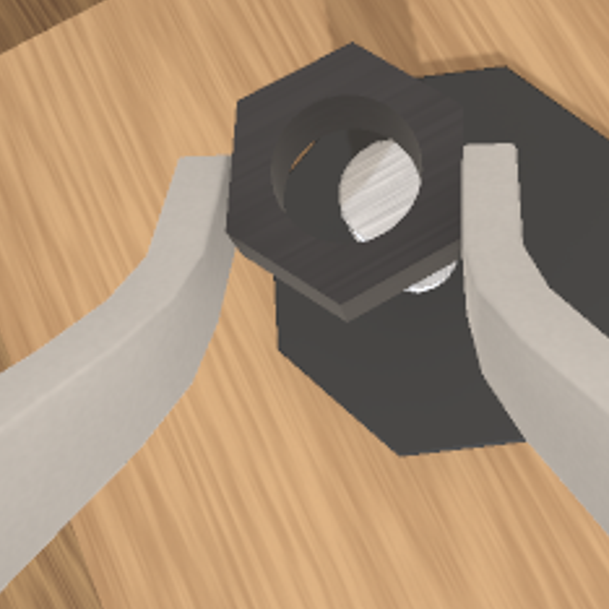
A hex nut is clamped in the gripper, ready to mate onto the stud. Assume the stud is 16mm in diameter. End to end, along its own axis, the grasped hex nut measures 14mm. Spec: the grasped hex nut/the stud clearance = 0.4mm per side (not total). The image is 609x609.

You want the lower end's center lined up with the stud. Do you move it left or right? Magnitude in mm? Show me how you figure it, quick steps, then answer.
Lower end at [352, 195], stud at [391, 191]
Gap along the axis ≈ 27.5 mm
Pushed straight on, it lands at [377, 241]
Its miss has a component of 13.4 px left
Scale that way ≈ 6.96 px/mm
Offset = 13.4 / 6.96 = 1.9 mm
Answer: Right, 1.9 mm
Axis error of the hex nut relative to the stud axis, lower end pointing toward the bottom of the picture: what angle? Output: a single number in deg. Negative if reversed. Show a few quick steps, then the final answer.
Lower end at [352, 195]
10 mm back along its center line: [348, 175]
If it were straight, that would be at [341, 175]
The difference has a component of 0.3 px toward the bottom of the picture
At about 8.69 px/mm, that's 0.3 / 8.69 = 0.0 mm
Its top leans asin(0.0 / 10) = 0° that way
Answer: 0
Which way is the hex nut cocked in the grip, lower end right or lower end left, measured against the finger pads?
Left
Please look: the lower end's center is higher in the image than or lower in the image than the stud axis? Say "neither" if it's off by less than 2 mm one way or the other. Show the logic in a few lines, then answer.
Lower end at [352, 195], stud at [391, 191]
Gap along the axis ≈ 27.5 mm
Pushed straight on, it lands at [377, 241]
Its miss has a component of 50.1 px toward the bottom of the picture
Scale that way ≈ 6.99 px/mm
Offset = 50.1 / 6.99 = 7.2 mm
Answer: Lower
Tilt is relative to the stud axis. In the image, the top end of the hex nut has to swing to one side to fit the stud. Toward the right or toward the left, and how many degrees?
Toward the left, 4°
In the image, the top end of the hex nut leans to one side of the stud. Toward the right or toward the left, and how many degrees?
Toward the right, 4°
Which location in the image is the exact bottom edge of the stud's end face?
[391, 242]
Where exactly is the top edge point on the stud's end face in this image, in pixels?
[391, 142]
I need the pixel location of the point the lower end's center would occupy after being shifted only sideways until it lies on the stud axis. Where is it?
[369, 137]
